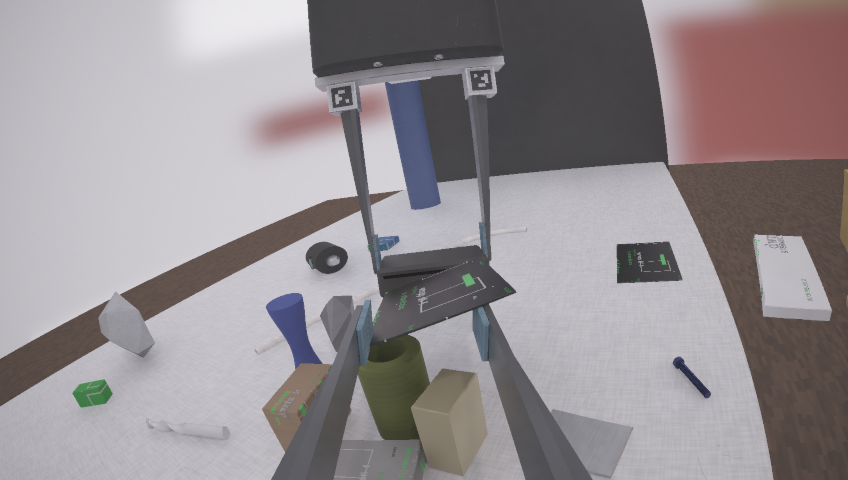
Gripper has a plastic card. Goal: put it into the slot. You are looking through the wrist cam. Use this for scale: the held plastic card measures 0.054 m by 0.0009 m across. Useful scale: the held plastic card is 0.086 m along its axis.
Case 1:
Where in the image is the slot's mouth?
[432, 272]

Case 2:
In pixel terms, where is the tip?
[432, 275]

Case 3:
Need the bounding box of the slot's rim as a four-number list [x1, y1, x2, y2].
[383, 264, 481, 279]

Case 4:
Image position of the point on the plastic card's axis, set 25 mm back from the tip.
[433, 284]

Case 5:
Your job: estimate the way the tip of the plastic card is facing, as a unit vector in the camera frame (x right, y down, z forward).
[0.00, -0.09, 1.00]

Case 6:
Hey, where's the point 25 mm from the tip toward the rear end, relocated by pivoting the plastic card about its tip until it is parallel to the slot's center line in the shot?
[434, 288]

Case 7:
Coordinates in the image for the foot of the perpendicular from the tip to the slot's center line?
[433, 275]

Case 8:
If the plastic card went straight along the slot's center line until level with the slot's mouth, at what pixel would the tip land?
[432, 272]

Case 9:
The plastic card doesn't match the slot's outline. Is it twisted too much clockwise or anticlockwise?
anticlockwise

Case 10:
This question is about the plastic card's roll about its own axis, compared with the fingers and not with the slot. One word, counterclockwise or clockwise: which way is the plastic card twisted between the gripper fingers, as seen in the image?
counterclockwise

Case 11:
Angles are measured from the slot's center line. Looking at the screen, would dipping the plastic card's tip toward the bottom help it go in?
No

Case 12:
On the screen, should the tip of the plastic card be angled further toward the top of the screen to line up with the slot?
Yes

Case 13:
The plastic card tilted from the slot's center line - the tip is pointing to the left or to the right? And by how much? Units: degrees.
1° right
